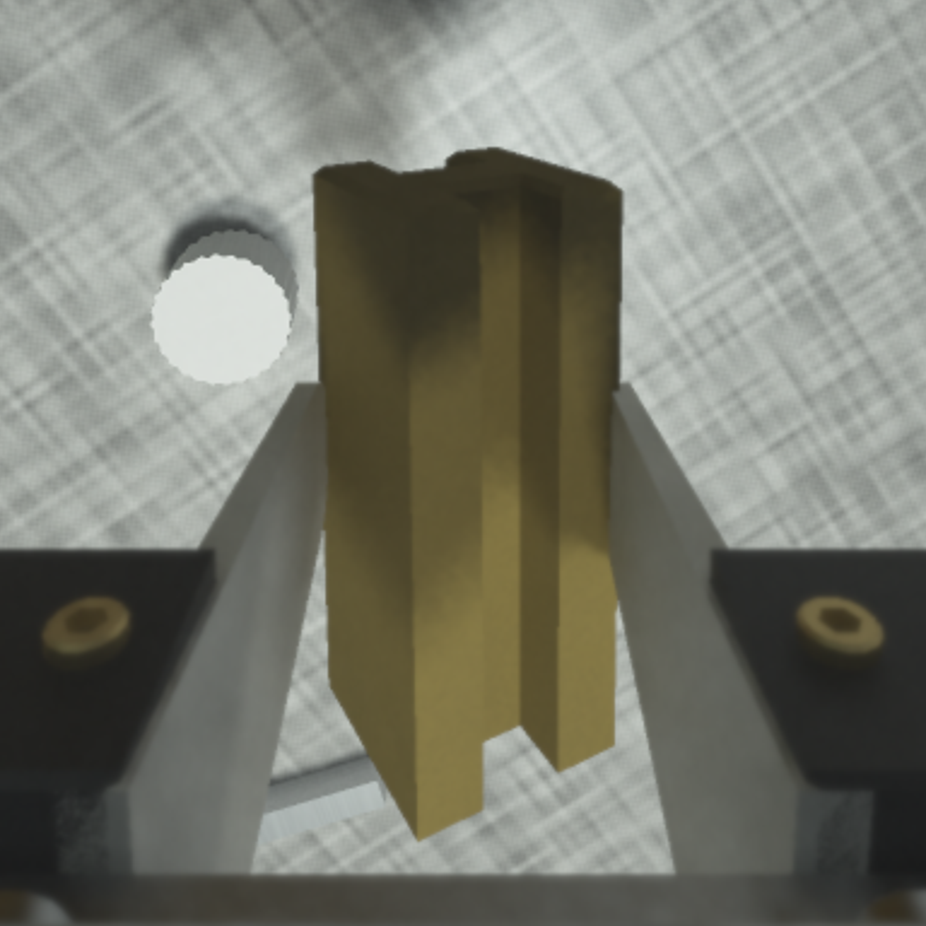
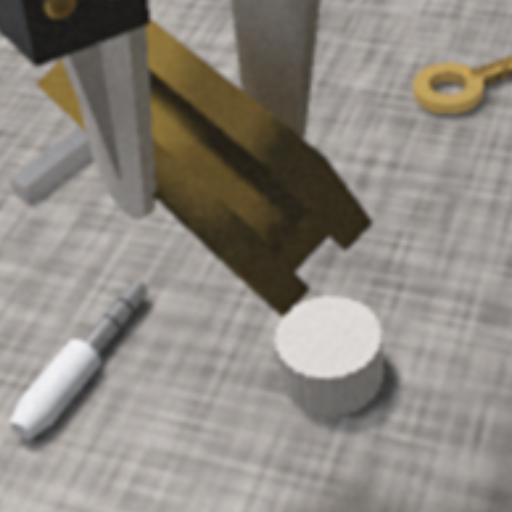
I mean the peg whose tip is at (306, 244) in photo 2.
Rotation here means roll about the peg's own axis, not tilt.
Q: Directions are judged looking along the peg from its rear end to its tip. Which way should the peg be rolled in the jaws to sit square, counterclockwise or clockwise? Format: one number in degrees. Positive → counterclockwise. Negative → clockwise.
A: 29
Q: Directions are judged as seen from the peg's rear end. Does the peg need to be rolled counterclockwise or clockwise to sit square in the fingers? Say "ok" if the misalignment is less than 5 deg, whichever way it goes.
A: Counterclockwise
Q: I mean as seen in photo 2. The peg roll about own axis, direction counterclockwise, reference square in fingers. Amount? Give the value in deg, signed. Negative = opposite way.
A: 29
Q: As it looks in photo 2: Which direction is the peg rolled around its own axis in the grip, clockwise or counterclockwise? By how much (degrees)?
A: 29 deg counterclockwise
